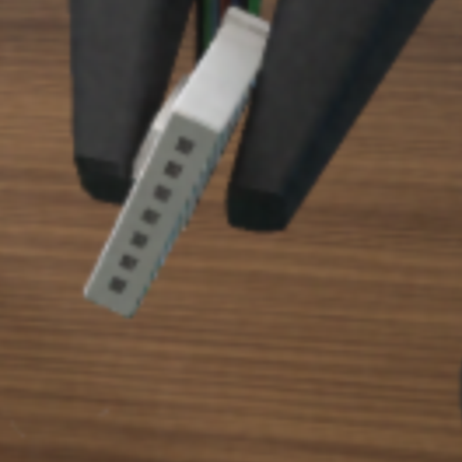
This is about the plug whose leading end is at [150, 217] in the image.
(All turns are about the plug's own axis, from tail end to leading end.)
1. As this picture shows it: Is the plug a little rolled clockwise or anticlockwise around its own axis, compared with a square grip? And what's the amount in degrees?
Clockwise, 16°
